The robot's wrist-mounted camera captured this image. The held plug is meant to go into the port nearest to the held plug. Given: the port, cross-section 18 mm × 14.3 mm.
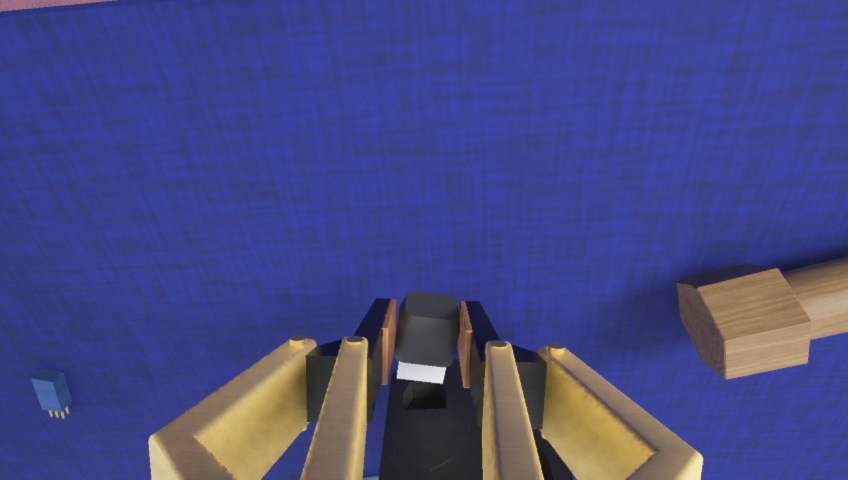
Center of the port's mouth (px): (424, 394)
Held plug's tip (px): (420, 367)
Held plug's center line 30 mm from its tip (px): (430, 309)
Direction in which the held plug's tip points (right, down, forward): [-0.13, 0.85, 0.50]
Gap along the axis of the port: 15 mm
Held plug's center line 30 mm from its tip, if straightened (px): (411, 308)
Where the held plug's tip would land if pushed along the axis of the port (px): (424, 393)

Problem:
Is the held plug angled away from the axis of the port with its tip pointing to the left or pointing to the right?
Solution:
Left

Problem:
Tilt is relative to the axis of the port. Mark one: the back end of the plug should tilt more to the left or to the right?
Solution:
left
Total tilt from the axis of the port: 13°
